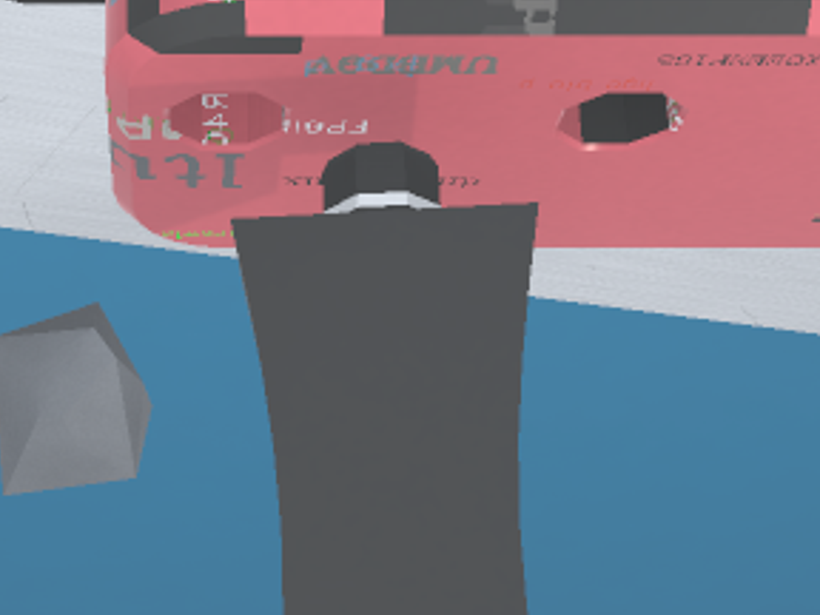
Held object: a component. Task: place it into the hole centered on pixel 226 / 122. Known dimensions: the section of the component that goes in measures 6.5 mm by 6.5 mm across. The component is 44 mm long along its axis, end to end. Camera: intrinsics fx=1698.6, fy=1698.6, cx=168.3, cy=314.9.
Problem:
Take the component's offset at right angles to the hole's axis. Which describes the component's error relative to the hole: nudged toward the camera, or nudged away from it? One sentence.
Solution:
It's nudged toward the camera.
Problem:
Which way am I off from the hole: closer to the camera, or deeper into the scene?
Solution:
Closer to the camera.
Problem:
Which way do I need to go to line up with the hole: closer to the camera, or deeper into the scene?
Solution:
Deeper into the scene.
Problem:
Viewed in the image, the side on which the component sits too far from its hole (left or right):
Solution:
Right
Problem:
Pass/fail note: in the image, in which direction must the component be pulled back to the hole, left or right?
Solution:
Left
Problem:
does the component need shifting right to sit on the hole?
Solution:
no
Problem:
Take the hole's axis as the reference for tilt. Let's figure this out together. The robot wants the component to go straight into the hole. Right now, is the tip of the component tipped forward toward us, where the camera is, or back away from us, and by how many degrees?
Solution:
Back away from us, 3 degrees.
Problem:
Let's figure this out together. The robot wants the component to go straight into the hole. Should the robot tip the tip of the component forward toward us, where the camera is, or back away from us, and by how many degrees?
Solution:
Forward toward us, 3 degrees.
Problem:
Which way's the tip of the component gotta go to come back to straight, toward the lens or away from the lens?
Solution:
Toward
